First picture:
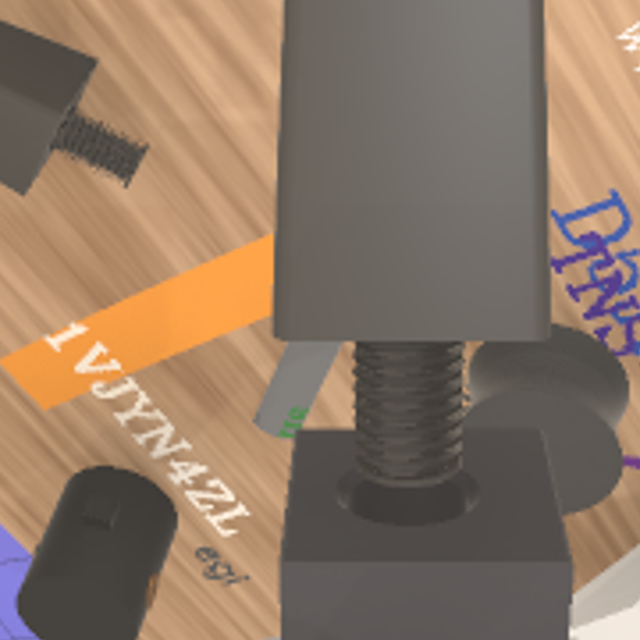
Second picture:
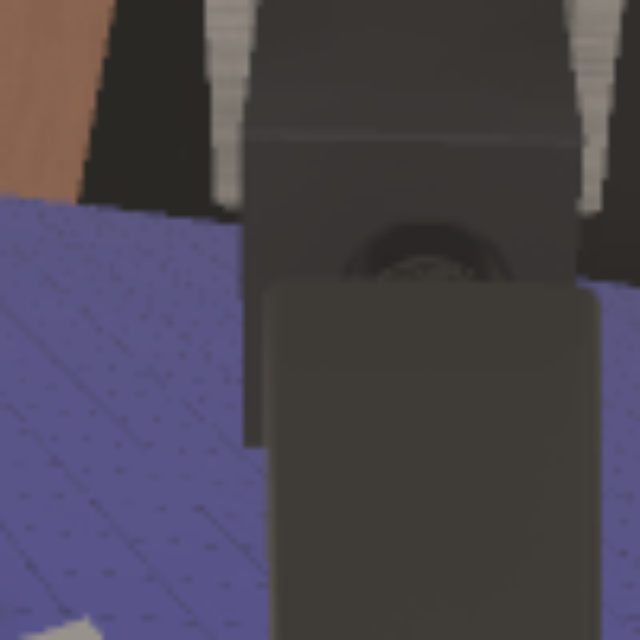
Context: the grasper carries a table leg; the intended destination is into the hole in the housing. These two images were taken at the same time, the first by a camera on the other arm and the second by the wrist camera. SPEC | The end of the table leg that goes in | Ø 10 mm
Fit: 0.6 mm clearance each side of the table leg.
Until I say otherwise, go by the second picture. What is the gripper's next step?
It's lined up and straight, so guide it straight in.
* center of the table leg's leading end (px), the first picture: [408, 464]
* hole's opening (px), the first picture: [407, 490]
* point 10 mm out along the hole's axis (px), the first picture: [408, 390]
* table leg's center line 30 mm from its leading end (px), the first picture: [410, 141]
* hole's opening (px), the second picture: [427, 296]
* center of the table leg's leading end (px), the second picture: [427, 313]
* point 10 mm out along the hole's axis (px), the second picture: [428, 360]
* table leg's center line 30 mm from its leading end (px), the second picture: [430, 530]
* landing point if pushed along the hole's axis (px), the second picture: [427, 296]
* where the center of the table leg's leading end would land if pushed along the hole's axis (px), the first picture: [407, 490]
